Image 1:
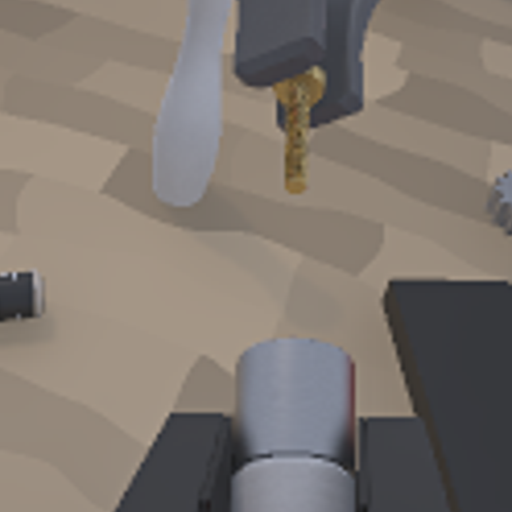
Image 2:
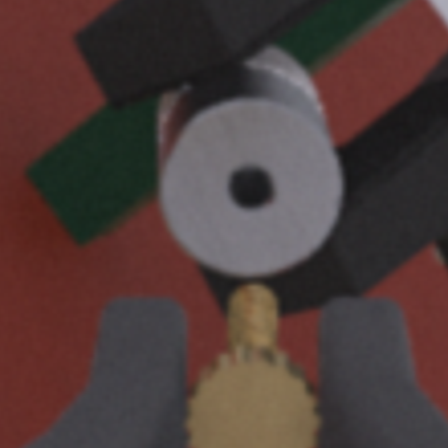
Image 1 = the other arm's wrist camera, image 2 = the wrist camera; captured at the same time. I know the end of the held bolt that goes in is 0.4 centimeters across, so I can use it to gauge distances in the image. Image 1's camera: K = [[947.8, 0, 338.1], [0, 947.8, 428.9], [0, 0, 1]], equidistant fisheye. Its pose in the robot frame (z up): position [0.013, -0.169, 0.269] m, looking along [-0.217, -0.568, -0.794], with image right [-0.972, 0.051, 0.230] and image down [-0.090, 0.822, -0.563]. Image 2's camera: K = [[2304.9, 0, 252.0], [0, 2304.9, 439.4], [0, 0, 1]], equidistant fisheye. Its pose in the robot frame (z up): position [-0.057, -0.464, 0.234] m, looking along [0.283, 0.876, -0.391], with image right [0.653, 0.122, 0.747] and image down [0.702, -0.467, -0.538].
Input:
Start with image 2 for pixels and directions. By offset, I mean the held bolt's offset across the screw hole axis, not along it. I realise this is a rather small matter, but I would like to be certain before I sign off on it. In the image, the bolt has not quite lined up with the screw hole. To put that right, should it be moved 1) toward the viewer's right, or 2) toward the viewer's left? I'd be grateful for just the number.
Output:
1
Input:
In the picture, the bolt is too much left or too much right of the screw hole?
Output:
Too much left
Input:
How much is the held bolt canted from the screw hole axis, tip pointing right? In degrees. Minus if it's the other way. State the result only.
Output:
2
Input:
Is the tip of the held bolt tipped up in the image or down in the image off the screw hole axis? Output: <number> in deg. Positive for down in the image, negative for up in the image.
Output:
-1
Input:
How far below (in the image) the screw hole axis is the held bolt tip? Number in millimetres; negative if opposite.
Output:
1
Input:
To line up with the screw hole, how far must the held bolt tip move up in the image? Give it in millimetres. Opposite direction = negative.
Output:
1
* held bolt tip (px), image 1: [295, 187]
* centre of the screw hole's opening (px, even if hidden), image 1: [295, 364]
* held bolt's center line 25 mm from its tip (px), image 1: [298, 86]
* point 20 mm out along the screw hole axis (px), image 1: [297, 253]
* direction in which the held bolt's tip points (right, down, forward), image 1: [0.00, 0.90, -0.43]
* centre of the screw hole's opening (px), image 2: [250, 189]
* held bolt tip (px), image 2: [252, 306]
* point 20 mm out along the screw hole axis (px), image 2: [258, 244]
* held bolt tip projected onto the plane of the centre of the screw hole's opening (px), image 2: [239, 204]
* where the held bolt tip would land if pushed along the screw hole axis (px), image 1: [290, 369]
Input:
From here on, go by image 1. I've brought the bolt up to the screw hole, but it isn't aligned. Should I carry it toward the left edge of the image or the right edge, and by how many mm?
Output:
The right edge, 1 mm
